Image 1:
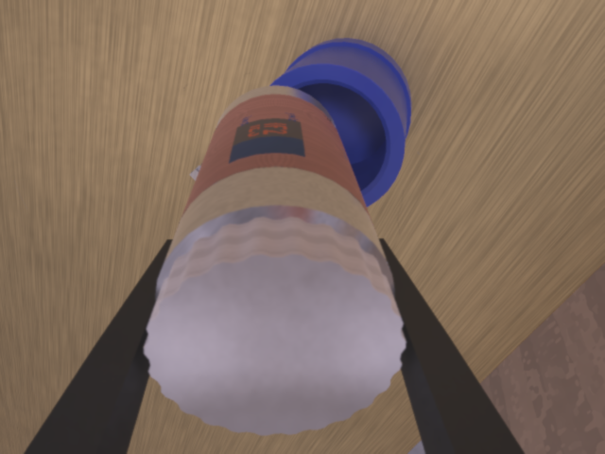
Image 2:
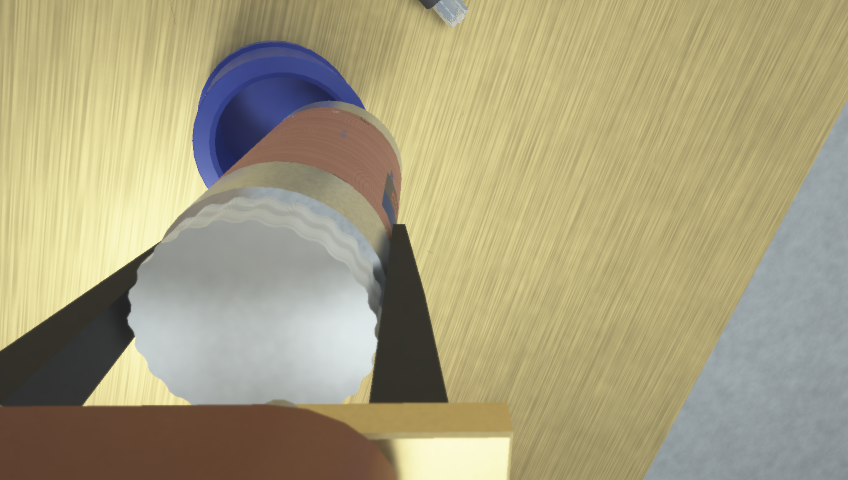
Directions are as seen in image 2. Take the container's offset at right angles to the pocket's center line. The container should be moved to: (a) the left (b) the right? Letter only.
a

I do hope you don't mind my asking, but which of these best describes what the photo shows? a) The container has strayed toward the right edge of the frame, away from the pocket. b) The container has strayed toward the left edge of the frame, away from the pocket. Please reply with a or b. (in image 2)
a

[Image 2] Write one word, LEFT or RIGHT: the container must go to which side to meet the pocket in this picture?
LEFT

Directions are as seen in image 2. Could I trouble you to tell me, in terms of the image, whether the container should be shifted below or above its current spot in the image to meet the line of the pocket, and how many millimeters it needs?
Above, 4.4 mm

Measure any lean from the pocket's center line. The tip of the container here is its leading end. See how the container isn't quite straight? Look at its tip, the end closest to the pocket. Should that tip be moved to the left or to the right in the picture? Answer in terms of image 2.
Left

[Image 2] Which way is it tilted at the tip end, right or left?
right
